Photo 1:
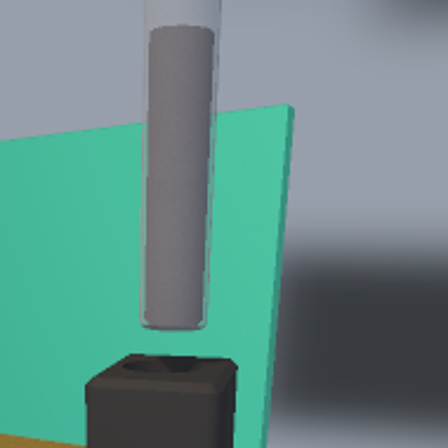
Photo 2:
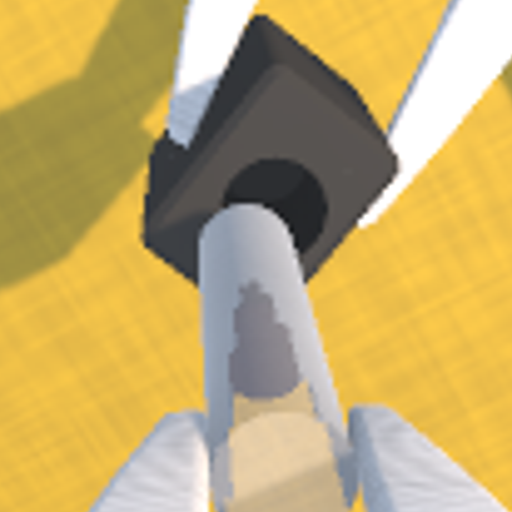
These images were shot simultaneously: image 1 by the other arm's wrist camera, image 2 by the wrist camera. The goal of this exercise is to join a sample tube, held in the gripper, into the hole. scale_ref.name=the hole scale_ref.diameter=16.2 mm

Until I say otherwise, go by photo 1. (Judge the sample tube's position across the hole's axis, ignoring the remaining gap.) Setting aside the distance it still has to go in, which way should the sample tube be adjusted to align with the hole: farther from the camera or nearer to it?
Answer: Nearer
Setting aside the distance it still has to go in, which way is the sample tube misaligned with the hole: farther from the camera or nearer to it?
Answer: Farther
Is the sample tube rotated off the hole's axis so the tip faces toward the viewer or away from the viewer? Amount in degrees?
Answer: away, 1 degree
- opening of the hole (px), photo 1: (162, 366)
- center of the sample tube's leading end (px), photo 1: (173, 327)
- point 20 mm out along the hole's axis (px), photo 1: (164, 263)
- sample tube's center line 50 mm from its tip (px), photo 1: (181, 52)
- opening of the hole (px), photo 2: (273, 210)
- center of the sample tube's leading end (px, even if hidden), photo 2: (245, 249)
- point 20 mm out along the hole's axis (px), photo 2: (280, 242)
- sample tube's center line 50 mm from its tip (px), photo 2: (261, 345)
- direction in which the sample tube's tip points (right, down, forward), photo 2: [0.01, -0.34, 0.94]
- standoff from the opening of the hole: 7.1 mm
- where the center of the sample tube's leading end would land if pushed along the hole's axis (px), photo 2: (243, 237)
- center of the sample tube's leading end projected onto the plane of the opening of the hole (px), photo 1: (172, 362)
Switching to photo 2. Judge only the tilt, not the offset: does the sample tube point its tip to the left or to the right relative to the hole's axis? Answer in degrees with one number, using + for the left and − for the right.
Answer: 0
